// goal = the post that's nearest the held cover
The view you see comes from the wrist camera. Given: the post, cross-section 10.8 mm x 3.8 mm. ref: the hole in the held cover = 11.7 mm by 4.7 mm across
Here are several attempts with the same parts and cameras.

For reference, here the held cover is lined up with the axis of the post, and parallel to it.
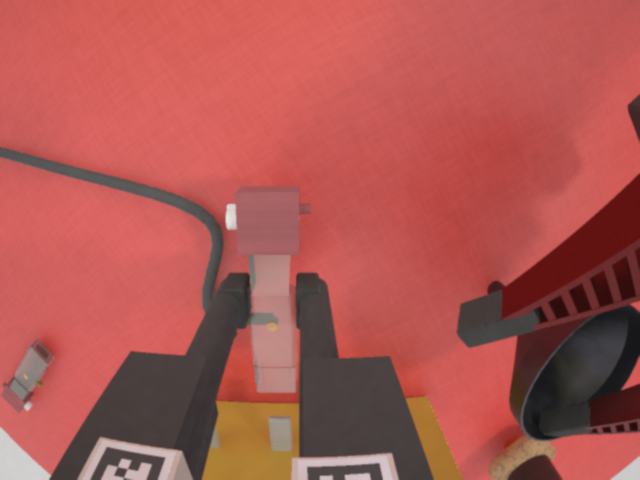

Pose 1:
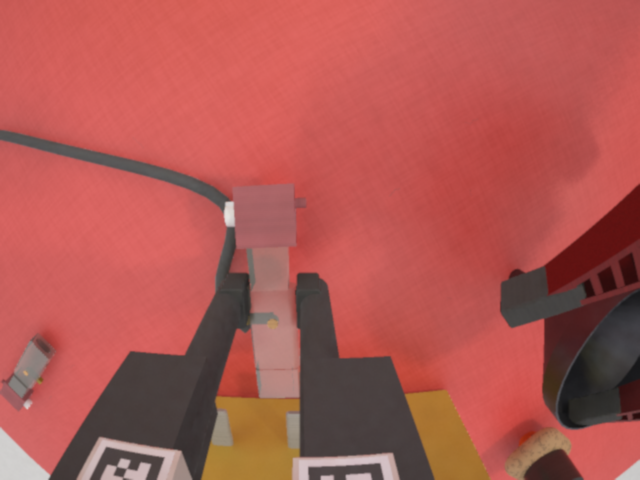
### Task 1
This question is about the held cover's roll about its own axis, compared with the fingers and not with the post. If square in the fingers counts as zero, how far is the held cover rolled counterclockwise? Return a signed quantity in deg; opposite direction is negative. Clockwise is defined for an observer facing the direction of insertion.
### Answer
-0.2

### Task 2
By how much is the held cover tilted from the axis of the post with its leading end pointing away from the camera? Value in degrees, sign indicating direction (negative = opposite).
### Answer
-7.7

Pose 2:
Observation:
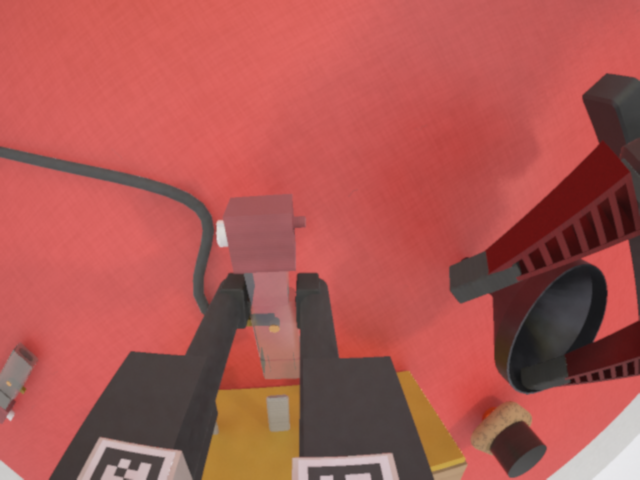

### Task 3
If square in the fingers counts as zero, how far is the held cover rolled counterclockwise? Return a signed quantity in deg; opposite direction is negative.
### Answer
0.4

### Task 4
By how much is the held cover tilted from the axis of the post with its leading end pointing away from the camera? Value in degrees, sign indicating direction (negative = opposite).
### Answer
14.9

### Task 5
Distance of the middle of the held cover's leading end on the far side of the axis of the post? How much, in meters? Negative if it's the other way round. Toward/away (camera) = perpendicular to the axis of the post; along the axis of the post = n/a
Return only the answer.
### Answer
0.0011

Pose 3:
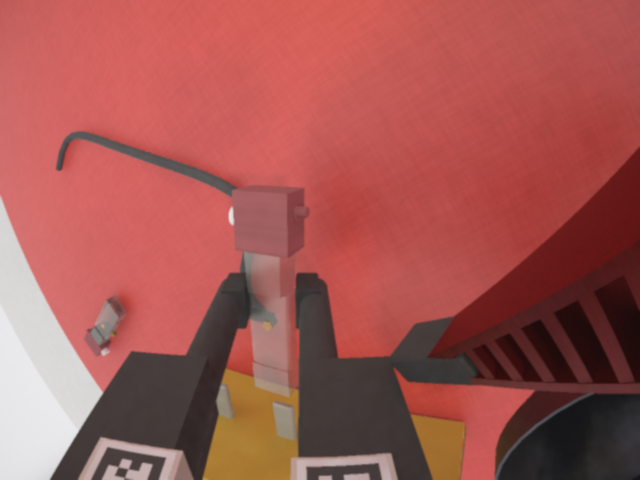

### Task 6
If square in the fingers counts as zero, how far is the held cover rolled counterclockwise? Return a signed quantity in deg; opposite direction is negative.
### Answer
-23.9

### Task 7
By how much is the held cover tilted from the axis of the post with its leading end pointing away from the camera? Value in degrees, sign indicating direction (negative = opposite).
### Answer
-1.1

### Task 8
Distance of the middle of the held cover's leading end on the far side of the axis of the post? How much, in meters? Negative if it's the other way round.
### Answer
-0.0032
